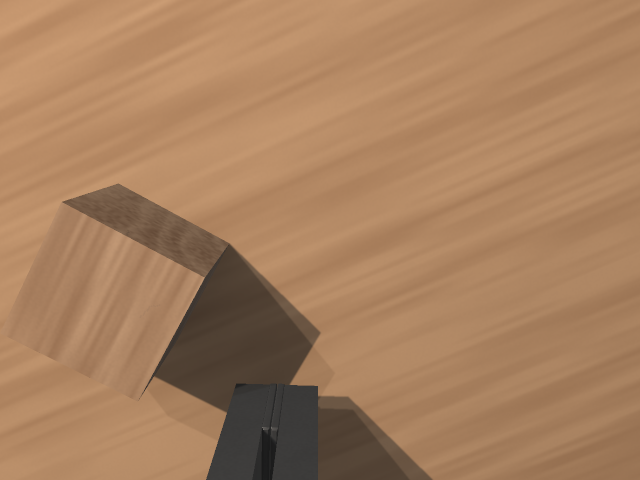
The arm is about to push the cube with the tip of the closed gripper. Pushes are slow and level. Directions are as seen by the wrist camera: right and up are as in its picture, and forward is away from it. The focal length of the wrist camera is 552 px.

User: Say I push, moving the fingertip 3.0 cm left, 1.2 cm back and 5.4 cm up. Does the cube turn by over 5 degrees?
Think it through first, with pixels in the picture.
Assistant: The push goes from (277, 409) to (167, 230).
In the picture, it goes mostly up.
The center of mass is at (127, 283). Projected to the push's height, it's at (135, 276).
The push's line passes right of the center of mass.
Pushing up, right of the center of mass, turns it counterclockwise.
Answer: Yes

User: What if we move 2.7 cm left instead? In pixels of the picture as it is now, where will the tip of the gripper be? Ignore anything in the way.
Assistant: (186, 409)

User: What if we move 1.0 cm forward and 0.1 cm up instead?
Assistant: (279, 395)
